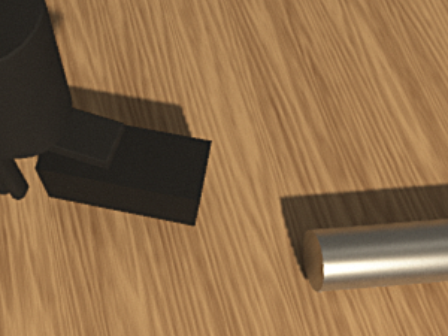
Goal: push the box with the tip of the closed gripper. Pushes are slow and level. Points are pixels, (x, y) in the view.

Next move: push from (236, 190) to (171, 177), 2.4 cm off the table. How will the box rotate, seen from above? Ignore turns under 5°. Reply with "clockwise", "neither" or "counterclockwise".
neither
